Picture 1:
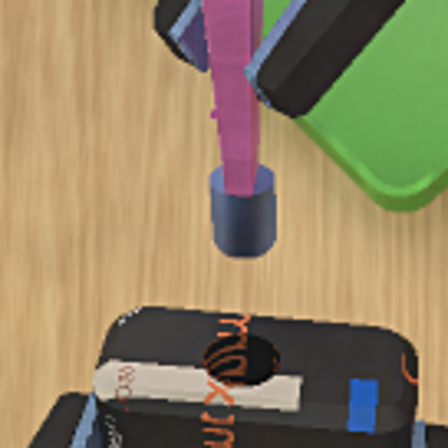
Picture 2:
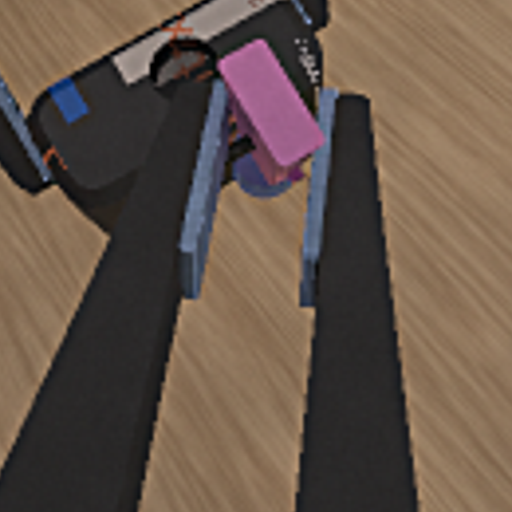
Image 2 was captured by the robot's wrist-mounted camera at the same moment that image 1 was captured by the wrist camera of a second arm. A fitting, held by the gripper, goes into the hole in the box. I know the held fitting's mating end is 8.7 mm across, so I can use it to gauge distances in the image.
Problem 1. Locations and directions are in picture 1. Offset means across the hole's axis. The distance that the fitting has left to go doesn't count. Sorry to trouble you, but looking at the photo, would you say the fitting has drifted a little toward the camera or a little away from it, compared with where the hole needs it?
away
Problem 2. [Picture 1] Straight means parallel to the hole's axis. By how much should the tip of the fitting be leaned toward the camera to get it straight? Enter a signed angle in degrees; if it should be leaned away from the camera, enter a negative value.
-4°
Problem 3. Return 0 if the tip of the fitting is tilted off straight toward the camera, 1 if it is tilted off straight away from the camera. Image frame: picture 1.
0
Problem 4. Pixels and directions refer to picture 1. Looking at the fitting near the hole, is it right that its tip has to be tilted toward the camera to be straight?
No
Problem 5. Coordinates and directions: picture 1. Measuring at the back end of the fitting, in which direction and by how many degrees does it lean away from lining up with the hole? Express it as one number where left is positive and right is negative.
+2°
